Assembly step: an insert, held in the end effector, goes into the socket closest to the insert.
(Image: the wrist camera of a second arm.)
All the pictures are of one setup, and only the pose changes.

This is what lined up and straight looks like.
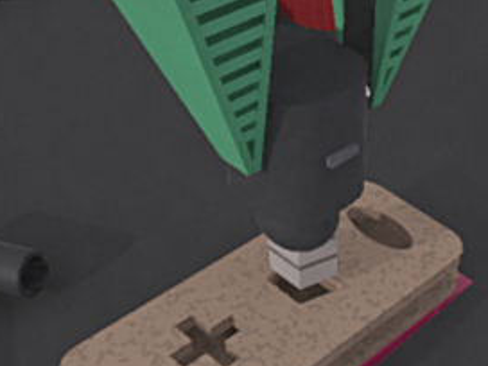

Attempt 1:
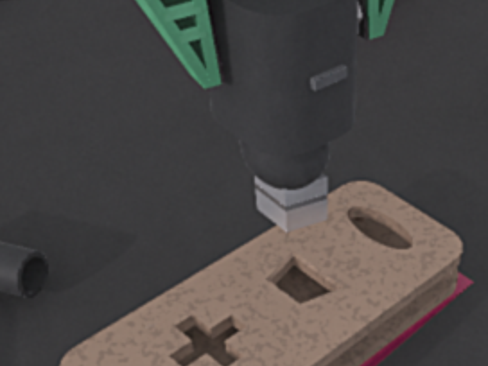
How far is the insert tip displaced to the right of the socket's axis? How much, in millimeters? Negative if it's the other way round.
-2
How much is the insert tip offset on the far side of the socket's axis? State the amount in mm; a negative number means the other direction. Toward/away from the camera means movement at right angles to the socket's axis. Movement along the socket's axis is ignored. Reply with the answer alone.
1
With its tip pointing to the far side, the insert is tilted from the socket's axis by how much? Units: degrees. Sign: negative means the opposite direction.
0.0
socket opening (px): x=300, y=280
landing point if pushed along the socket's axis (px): x=292, y=277
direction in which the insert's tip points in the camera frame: [-0.07, 0.67, 0.74]

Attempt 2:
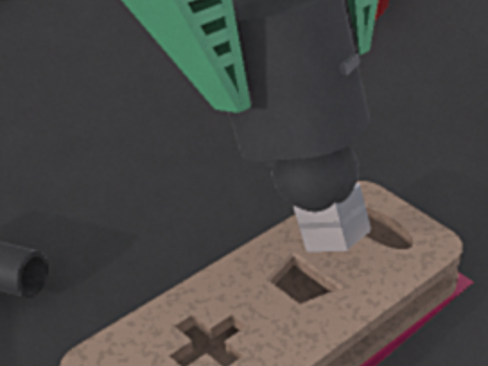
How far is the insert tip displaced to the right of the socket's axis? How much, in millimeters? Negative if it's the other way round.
9
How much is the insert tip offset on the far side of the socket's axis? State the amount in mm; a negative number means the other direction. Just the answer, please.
2
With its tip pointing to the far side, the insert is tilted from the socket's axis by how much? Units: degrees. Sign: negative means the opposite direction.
-16.0
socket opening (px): x=300, y=280
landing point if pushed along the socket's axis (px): x=334, y=275
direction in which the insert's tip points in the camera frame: [0.19, 0.82, 0.54]

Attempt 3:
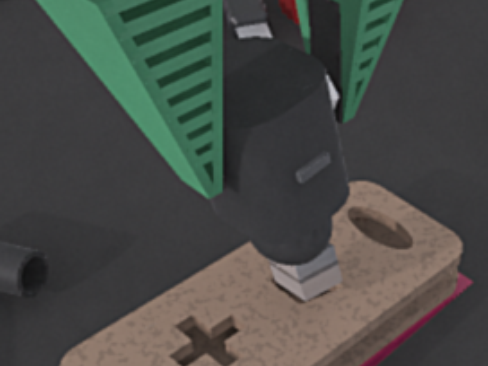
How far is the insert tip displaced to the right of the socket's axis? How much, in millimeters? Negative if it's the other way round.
1
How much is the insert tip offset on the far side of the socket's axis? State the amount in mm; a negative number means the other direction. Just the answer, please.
-6
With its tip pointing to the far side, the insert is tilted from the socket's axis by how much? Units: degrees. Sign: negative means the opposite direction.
2.0
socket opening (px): x=300, y=280
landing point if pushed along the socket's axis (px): x=306, y=295
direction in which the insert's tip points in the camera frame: [0.10, 0.63, 0.77]

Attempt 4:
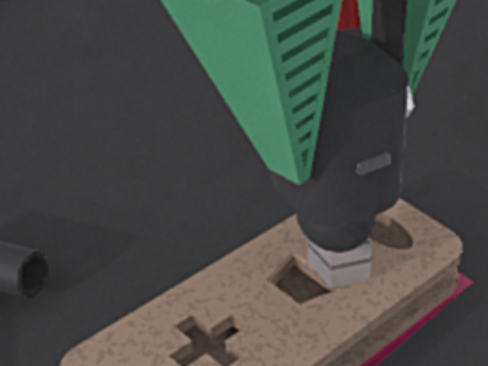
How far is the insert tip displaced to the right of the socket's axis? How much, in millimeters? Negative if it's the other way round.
10
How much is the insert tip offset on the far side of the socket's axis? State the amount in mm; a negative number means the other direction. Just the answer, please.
4
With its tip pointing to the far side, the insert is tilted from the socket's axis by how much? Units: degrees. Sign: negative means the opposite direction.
0.0
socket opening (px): x=300, y=280
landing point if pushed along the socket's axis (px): x=336, y=269
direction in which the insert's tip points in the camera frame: [-0.07, 0.67, 0.74]

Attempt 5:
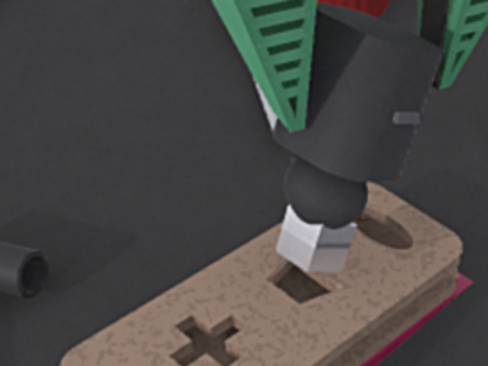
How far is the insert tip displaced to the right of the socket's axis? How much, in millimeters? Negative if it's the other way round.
1
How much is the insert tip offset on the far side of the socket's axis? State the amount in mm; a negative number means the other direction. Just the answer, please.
-2
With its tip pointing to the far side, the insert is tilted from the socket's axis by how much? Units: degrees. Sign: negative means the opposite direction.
-18.4
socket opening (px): x=300, y=280
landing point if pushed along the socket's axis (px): x=305, y=284
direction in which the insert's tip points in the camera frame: [-0.33, 0.84, 0.43]

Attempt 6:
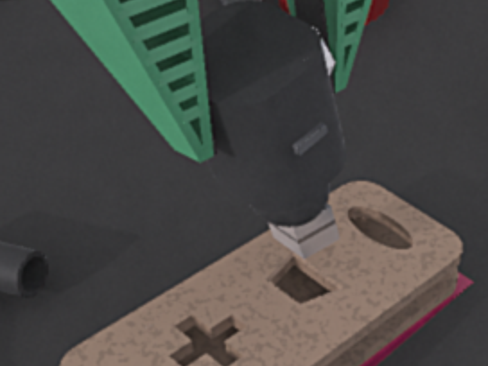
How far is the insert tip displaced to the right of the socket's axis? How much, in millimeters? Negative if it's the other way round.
1
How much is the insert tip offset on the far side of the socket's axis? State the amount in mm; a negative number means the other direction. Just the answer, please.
5
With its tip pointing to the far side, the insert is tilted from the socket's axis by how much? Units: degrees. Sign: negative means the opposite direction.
9.1
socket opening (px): x=300, y=280
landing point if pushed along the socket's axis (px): x=304, y=267
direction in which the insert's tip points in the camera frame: [0.10, 0.53, 0.84]

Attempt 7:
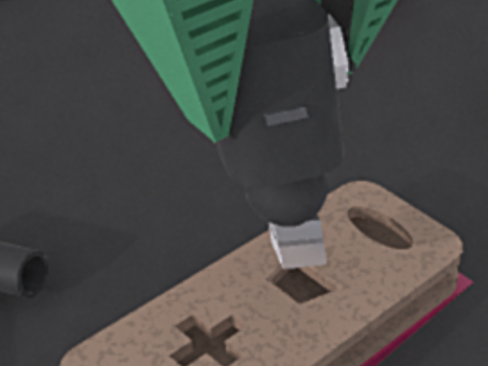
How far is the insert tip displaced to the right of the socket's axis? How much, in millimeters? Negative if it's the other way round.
0
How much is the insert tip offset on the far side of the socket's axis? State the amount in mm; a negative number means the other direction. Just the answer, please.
-2
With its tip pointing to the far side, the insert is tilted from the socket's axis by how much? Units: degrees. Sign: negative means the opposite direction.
-7.6
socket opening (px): x=300, y=280
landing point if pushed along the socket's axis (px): x=299, y=286
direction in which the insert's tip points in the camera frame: [0.05, 0.75, 0.66]
